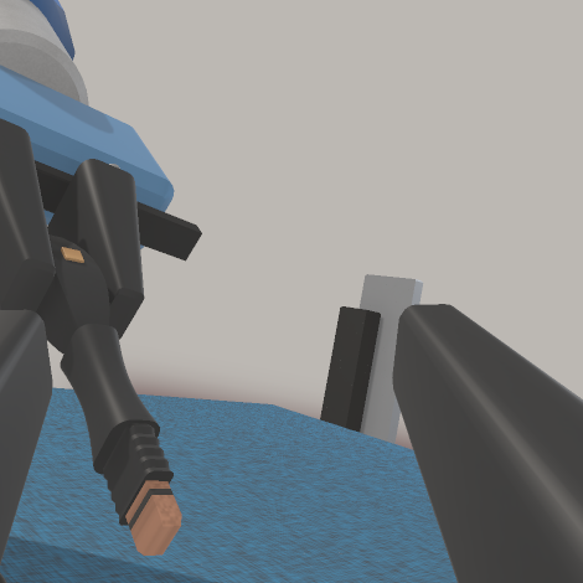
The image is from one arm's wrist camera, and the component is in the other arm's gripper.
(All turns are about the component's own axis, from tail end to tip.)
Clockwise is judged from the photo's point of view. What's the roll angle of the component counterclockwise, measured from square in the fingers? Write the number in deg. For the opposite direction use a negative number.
4.8
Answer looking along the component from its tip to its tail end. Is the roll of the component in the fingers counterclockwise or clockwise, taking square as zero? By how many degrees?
Counterclockwise, 4.8°
